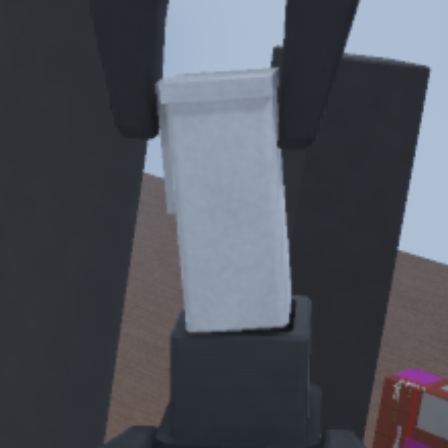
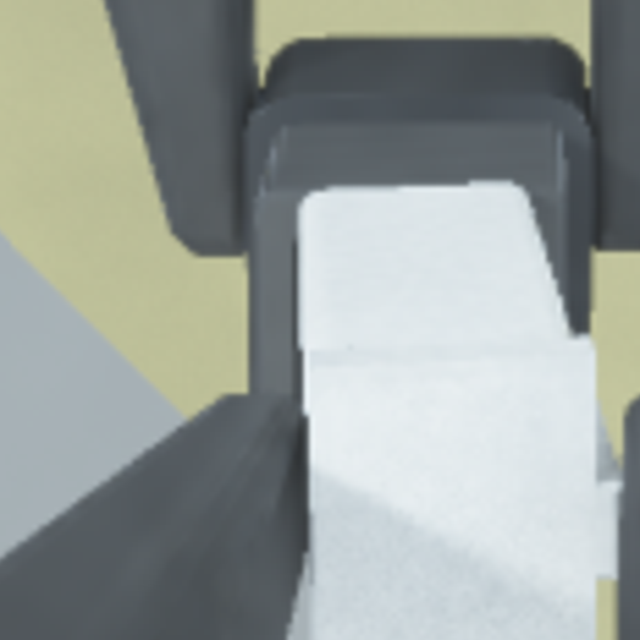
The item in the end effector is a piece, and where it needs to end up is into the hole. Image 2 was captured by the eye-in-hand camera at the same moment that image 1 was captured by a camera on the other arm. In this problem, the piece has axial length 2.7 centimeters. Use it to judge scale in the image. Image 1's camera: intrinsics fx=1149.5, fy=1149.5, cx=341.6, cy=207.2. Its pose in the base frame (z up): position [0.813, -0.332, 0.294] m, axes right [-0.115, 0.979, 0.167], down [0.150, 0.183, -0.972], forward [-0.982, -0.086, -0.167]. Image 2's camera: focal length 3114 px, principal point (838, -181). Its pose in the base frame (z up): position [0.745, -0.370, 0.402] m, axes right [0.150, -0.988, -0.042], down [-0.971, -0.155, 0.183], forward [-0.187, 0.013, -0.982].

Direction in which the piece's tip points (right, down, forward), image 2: [-0.19, -0.18, 0.97]
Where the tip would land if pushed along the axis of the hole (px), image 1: (241, 319)
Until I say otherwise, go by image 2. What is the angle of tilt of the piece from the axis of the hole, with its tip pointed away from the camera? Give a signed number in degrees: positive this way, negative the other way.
1
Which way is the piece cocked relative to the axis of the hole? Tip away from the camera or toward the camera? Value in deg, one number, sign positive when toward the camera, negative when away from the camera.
-1
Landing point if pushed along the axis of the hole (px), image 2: (416, 319)
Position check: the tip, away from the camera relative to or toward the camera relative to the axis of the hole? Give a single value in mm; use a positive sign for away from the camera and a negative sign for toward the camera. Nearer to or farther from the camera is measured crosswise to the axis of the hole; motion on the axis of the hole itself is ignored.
-3
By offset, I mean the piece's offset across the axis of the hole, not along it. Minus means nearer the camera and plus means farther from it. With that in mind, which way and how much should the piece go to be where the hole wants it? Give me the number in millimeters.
+3 mm
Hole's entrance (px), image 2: (411, 367)
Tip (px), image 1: (241, 313)
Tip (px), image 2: (415, 324)
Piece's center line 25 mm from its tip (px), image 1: (223, 89)
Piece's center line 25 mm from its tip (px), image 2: (451, 529)
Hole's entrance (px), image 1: (245, 313)
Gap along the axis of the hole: 1 mm
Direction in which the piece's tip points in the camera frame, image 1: [0.06, 0.98, 0.18]
